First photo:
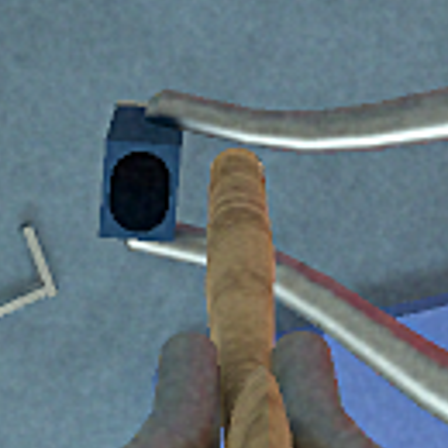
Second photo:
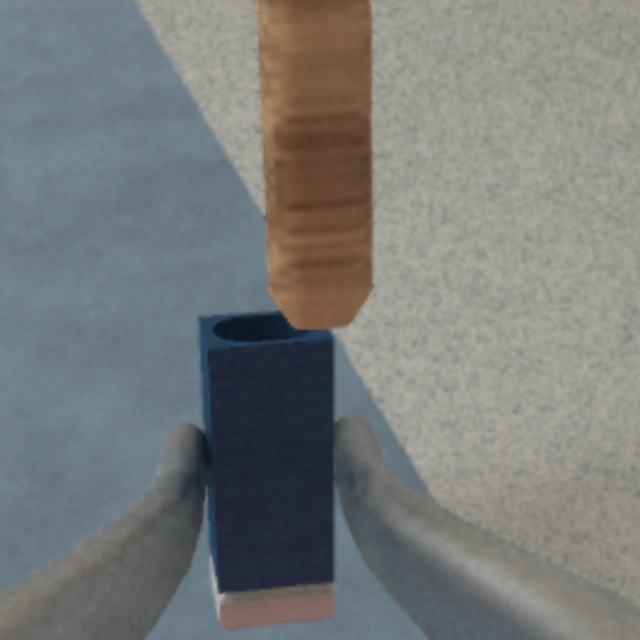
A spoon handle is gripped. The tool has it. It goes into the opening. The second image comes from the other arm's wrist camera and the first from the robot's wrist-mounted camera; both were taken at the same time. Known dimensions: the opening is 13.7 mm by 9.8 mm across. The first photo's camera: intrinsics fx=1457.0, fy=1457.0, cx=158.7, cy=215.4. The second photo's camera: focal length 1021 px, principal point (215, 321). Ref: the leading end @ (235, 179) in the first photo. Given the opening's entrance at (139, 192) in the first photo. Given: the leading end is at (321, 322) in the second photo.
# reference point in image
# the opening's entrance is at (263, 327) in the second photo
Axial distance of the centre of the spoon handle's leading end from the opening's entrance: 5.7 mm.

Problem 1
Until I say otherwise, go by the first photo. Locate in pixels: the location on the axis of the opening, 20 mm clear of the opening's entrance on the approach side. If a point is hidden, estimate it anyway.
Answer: (135, 221)

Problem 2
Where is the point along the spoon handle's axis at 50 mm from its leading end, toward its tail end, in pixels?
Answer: (239, 269)

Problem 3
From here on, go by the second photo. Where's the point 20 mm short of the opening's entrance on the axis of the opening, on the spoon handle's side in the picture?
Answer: (259, 177)

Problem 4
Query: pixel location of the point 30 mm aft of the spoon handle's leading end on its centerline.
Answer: (314, 56)

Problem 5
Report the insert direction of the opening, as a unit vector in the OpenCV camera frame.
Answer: [0.04, 0.94, 0.34]

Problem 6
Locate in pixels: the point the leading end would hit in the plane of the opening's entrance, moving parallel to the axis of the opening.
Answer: (321, 367)

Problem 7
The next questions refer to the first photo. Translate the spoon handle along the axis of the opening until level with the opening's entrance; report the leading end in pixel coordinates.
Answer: (234, 172)

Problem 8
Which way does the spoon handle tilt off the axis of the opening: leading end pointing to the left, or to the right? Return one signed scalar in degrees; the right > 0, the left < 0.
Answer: +1

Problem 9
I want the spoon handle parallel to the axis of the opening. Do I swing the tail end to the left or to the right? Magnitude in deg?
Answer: Right, 1 deg

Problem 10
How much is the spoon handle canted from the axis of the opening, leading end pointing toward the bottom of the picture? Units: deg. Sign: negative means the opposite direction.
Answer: -1

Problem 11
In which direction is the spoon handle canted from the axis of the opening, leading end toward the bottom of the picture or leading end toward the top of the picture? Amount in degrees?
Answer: Up, 1 deg

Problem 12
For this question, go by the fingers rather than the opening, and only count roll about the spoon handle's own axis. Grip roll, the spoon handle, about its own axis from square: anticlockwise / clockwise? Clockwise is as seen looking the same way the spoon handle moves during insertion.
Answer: Clockwise

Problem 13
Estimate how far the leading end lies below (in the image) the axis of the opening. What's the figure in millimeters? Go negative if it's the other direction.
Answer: -3.4

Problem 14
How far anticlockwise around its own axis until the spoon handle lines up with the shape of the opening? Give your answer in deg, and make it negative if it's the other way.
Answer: -1
